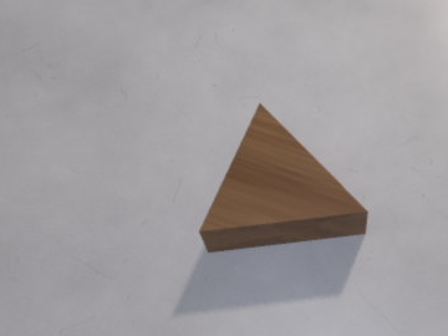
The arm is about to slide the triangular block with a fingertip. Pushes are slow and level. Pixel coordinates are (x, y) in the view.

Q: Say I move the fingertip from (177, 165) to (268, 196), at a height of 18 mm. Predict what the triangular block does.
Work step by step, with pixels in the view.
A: In the view, it goes mostly right.
The center of mass is at (277, 192). Projected to the push's height, it's at (276, 187).
The push's line passes below the center of mass.
Pushing right, below the center of mass, turns it counterclockwise.
Answer: It slides, and turns counterclockwise by about 25° (seen from above).
